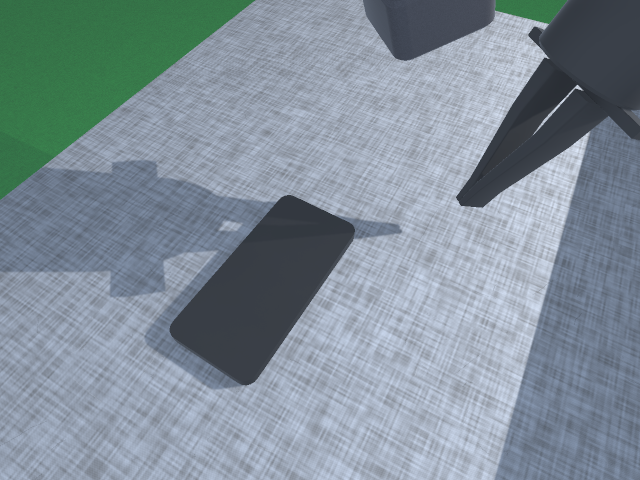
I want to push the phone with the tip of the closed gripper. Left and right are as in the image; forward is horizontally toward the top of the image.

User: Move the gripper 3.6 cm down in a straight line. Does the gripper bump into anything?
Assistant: Yes
